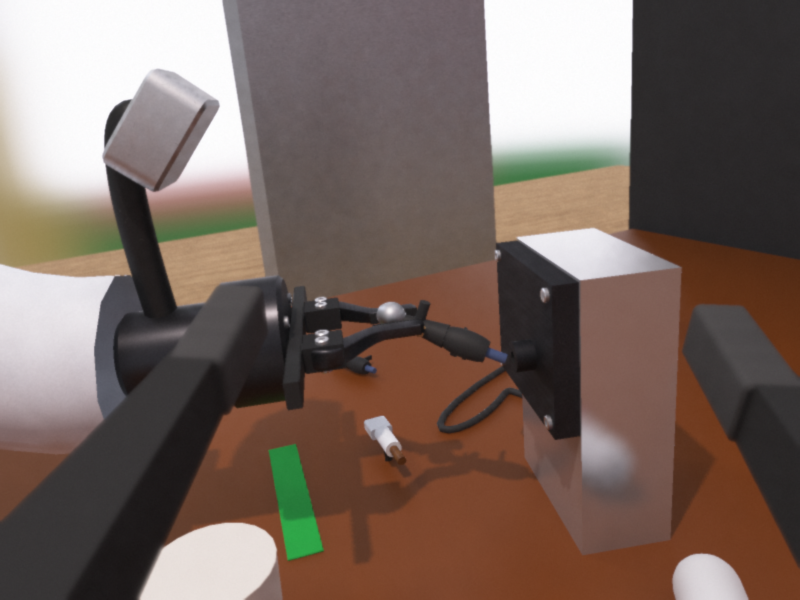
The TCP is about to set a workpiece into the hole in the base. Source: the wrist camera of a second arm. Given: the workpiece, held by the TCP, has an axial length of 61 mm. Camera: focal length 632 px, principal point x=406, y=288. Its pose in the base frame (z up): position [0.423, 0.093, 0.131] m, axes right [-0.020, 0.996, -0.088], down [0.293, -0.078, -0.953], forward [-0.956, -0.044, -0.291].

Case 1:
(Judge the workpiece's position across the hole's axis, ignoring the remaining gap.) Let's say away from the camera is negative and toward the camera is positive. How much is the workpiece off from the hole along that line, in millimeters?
+5 mm
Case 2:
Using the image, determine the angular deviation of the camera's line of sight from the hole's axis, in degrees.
75°
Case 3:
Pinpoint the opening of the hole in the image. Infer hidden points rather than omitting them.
x=512, y=357
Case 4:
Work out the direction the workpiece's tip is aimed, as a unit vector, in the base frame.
[0.25, 0.90, -0.35]
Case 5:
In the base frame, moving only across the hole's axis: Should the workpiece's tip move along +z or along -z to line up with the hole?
-z
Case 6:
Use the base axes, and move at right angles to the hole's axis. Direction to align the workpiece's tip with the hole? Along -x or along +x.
-x
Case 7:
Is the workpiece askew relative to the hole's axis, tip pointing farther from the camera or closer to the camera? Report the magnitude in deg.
Closer, 14°
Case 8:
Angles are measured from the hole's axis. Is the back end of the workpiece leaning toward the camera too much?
No
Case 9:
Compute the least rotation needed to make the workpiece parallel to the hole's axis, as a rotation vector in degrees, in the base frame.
[21, 3, 24]
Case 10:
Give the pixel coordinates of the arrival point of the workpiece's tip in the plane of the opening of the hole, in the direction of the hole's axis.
x=515, y=358
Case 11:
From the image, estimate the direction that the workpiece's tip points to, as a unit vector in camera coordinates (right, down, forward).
[0.92, 0.34, -0.18]
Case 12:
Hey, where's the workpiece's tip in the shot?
x=506, y=359
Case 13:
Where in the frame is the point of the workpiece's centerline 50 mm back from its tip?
x=401, y=319
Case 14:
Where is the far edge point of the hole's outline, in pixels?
x=511, y=357
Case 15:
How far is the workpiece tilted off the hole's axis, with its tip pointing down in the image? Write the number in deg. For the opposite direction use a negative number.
+29
